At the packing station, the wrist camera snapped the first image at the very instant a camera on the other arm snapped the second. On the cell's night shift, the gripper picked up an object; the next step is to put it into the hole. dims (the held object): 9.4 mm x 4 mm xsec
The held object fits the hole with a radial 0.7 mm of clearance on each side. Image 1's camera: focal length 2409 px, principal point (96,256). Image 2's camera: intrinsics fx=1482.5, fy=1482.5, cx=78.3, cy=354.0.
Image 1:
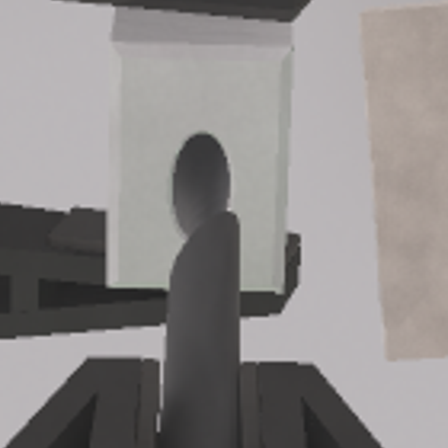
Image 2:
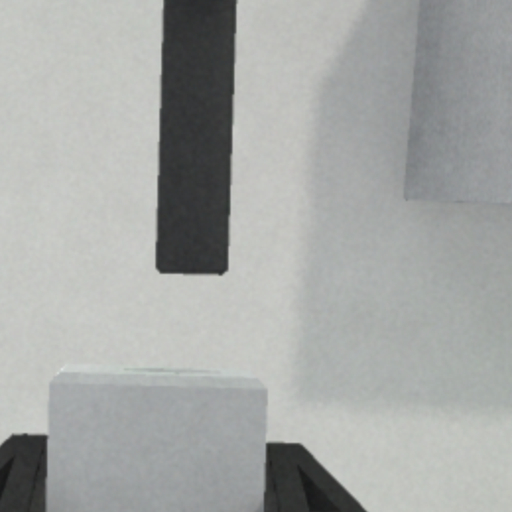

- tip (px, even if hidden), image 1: (204,252)
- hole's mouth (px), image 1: (201,189)
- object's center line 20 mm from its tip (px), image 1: (201,342)
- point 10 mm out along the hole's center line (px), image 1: (199,227)
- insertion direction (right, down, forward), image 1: [0.05, -0.36, 0.93]
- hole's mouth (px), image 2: (171,370)
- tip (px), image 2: (191,274)
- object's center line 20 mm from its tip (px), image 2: (196,98)
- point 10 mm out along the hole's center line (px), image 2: (174,283)
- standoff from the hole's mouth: 11 mm
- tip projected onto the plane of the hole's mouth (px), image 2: (188,370)
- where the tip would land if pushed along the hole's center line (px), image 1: (205,208)
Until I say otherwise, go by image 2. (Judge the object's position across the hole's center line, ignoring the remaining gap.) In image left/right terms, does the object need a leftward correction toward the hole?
Yes
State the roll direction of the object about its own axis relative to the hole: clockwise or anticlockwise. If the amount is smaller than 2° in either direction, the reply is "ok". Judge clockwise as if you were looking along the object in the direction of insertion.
clockwise
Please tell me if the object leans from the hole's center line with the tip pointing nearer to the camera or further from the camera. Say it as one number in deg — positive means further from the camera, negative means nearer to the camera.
0
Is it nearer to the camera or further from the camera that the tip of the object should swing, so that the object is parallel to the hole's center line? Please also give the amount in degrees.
0°
